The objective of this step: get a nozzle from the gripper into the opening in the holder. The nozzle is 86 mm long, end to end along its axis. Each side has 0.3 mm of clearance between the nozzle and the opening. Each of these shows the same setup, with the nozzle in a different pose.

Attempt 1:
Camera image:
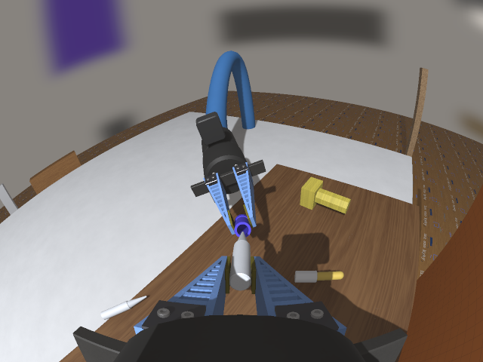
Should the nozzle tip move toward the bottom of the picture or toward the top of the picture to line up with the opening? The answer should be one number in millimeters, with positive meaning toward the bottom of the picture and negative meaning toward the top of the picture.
0.0
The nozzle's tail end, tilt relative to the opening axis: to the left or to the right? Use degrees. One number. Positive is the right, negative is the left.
-2
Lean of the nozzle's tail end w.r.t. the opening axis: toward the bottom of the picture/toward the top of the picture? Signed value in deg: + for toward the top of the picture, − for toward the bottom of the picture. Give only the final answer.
-8
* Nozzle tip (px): (242, 232)
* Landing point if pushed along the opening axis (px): (242, 230)

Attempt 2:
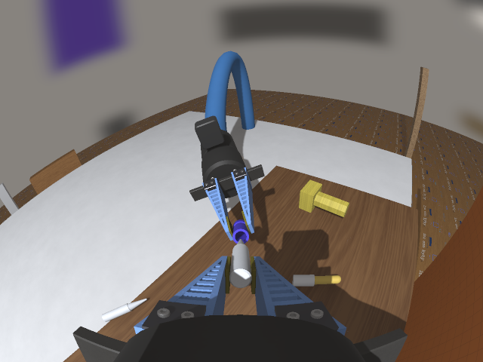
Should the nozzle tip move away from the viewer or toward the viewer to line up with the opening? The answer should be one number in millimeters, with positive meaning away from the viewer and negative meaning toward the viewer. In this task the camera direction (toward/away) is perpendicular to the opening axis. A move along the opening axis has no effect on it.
0.0
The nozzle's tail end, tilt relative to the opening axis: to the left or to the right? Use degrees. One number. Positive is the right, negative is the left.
0
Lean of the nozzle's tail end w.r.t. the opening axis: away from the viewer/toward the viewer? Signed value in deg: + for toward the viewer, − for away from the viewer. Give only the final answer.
0
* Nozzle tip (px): (240, 240)
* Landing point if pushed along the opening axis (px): (240, 236)

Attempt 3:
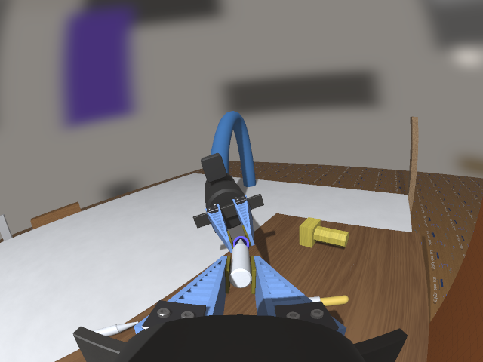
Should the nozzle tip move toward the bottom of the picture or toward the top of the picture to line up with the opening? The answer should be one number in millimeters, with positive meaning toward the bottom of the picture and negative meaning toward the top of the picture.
2.8
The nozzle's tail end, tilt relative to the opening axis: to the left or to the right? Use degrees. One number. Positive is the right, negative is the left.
1
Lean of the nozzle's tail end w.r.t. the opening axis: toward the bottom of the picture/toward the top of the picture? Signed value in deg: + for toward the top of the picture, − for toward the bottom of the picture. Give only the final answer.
-20
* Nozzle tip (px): (240, 240)
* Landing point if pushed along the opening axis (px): (240, 241)

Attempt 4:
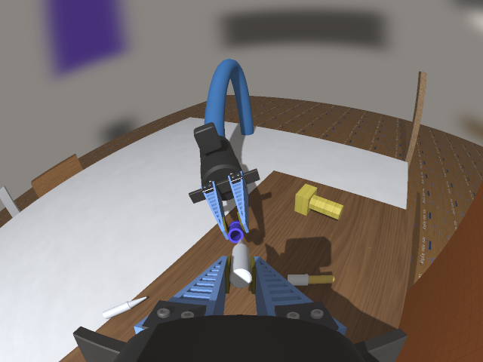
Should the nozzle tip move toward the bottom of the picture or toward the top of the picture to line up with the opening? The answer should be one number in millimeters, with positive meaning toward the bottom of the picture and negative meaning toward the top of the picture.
1.7
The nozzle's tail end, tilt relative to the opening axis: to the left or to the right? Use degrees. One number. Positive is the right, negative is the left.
0
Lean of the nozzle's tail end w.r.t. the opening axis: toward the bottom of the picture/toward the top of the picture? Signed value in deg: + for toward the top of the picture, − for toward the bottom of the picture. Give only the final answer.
-2
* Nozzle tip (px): (240, 240)
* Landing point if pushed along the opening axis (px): (240, 234)

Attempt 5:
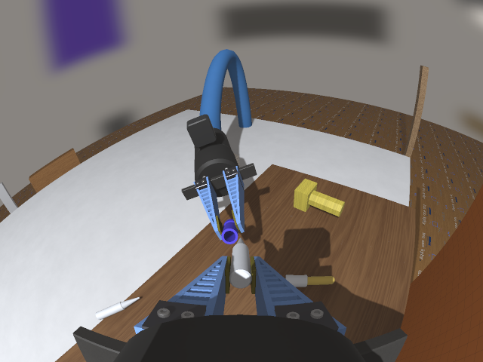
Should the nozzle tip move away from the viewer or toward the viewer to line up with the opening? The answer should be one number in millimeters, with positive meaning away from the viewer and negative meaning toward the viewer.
1.3
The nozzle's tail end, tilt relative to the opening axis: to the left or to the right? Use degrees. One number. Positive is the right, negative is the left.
0
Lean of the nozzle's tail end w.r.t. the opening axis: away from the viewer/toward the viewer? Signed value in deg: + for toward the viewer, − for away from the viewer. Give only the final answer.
-1
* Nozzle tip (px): (240, 239)
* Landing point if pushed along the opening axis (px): (240, 236)

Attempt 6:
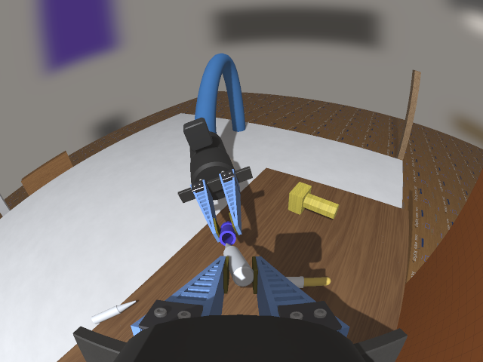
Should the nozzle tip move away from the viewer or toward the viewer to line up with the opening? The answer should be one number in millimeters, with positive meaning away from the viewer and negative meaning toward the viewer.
-2.7
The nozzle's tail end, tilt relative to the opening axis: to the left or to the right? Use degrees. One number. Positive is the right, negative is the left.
8
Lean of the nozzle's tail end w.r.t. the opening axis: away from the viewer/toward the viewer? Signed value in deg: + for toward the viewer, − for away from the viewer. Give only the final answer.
4
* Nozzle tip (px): (226, 244)
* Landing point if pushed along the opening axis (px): (227, 240)
